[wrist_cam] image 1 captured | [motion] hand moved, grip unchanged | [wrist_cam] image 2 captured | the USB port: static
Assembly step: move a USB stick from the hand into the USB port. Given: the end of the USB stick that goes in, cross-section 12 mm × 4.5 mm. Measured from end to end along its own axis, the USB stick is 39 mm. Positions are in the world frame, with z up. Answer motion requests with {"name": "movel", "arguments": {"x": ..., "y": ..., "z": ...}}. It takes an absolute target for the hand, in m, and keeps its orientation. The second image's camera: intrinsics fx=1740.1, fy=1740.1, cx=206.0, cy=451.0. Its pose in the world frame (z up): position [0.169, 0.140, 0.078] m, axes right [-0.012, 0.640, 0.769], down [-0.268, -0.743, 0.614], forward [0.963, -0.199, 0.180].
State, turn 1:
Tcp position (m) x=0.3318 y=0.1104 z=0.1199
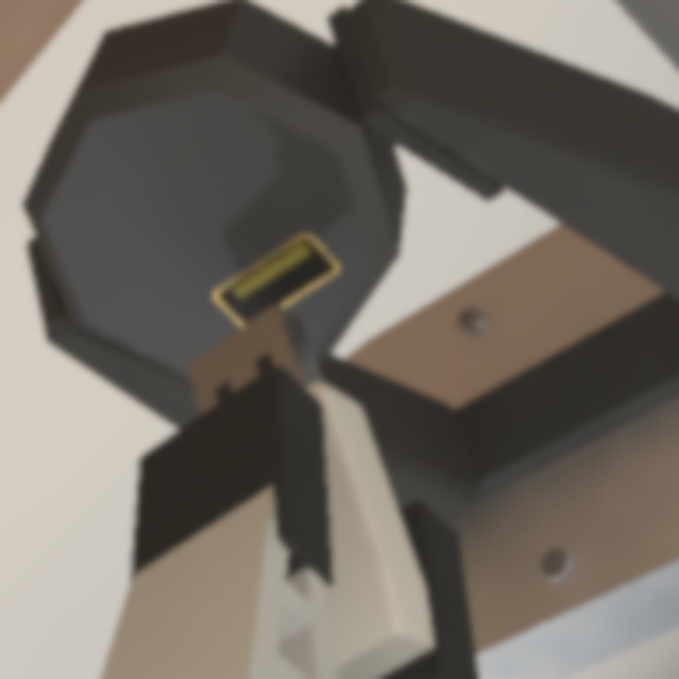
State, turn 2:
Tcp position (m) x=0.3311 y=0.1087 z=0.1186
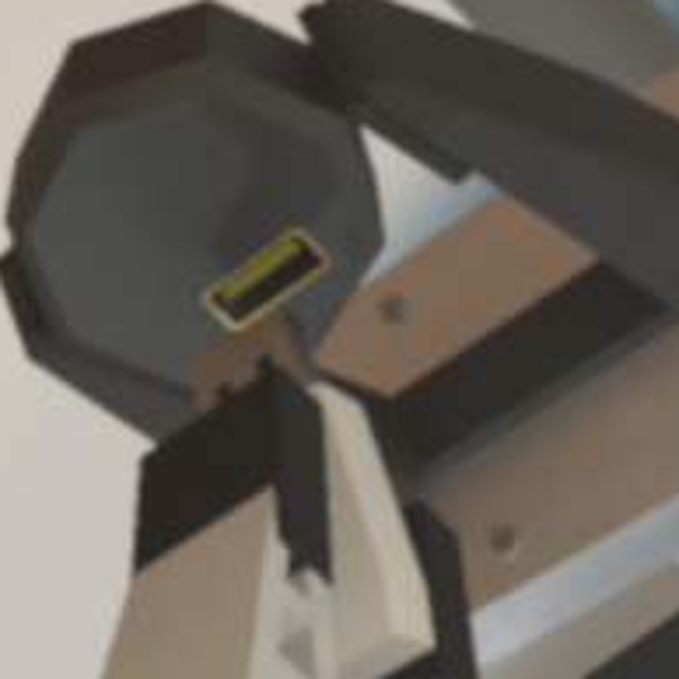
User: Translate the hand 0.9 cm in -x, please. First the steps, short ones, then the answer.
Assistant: Now at x=0.3311 y=0.1087 z=0.1186
Move by x=-0.0090 y=0.0000 z=0.0000
x: 0.3311 - 0.0090 = 0.3221
y: 0.1087 + 0.0000 = 0.1087
z: 0.1186 + 0.0000 = 0.1186
Final answer: {"name": "movel", "arguments": {"x": 0.3221, "y": 0.1087, "z": 0.1186}}
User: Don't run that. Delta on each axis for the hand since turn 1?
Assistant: x=-0.0007 y=-0.0017 z=-0.0013
